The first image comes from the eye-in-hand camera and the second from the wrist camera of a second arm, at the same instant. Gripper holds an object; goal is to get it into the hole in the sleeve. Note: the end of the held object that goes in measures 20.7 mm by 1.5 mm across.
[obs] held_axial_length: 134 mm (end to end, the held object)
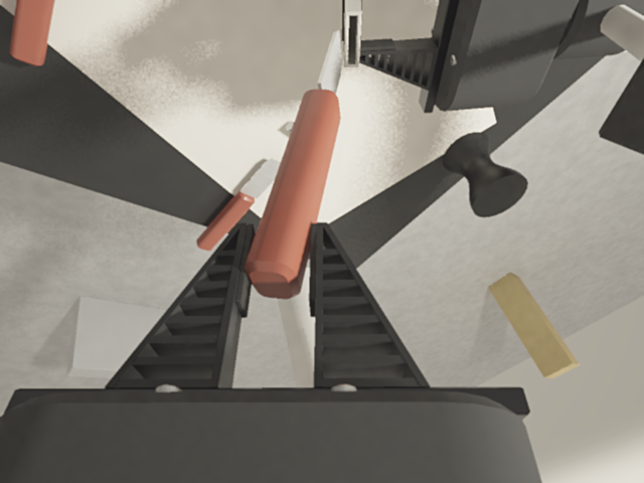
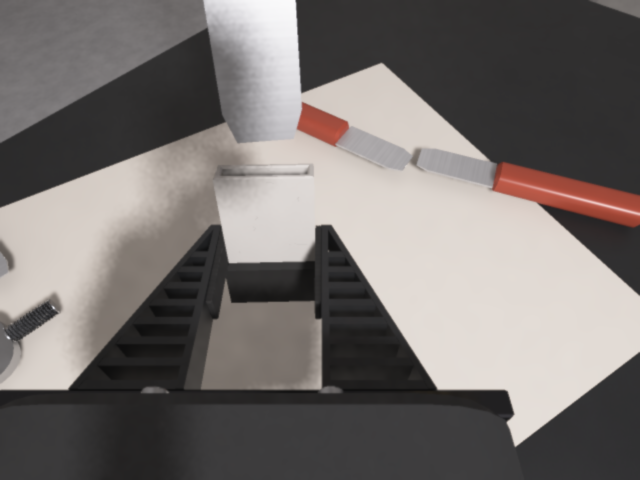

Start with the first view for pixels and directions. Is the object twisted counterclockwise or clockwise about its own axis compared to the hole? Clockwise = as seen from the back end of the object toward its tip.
counterclockwise
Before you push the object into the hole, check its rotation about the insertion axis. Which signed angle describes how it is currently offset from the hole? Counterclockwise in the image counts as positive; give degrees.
+6°
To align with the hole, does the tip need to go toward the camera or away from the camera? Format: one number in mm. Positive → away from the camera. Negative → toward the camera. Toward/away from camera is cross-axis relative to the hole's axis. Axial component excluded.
0.5
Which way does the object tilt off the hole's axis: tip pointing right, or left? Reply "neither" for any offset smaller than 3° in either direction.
right
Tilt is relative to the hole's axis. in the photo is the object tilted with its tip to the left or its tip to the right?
right
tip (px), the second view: (265, 140)
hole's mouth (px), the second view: (264, 170)
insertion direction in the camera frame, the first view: [0.04, -0.77, 0.63]
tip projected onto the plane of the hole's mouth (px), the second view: (267, 159)
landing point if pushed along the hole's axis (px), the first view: (340, 40)
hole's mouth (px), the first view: (352, 41)
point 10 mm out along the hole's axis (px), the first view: (352, 51)
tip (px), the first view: (339, 46)
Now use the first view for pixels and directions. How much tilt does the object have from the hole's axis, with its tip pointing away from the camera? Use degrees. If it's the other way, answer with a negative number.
-2
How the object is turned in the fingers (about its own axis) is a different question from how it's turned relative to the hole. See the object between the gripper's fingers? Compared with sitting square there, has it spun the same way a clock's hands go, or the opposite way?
It has spun the opposite way to a clock's hands, by 6°.
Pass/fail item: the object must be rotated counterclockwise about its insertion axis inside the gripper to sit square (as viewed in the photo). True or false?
False
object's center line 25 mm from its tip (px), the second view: (254, 39)
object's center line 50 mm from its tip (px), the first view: (322, 108)
